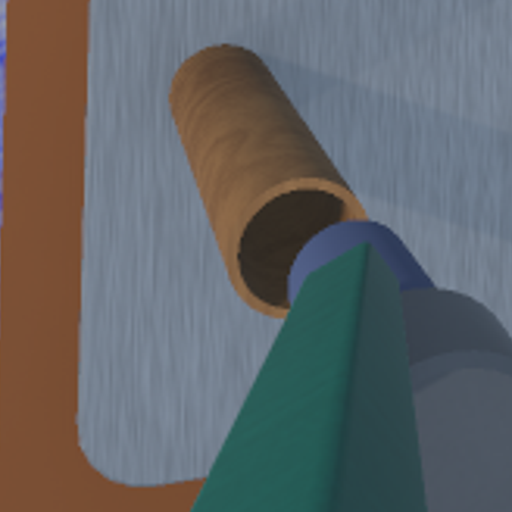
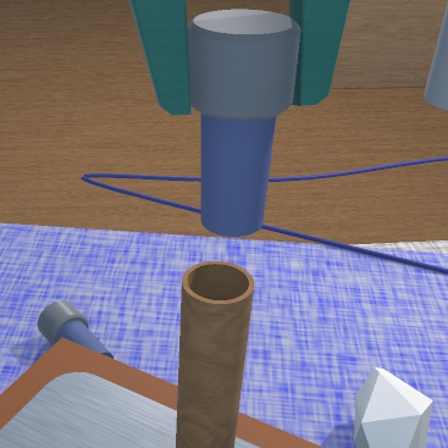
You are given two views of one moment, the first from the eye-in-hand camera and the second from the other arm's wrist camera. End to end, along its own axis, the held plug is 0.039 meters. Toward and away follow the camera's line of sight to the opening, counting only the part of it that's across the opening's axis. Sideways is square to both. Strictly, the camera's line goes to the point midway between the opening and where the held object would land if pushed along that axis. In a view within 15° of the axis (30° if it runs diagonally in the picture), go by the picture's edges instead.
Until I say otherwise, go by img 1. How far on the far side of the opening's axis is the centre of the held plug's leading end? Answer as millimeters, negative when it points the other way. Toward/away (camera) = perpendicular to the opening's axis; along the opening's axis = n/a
-1.6
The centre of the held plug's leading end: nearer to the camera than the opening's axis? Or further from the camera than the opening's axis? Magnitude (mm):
1.6 mm nearer
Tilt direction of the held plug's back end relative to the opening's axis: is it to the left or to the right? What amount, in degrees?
1° left
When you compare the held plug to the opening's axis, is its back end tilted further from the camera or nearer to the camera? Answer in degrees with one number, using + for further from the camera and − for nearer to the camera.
1
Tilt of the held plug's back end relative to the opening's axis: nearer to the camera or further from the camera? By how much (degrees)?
1° further
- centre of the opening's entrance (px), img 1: (300, 248)
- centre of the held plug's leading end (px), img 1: (350, 279)
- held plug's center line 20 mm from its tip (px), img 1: (395, 366)
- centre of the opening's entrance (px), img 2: (218, 281)
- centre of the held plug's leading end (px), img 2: (231, 220)
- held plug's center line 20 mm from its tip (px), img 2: (237, 128)
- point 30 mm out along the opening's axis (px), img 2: (227, 160)
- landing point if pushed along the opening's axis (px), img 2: (225, 289)
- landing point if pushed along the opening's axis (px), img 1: (318, 222)
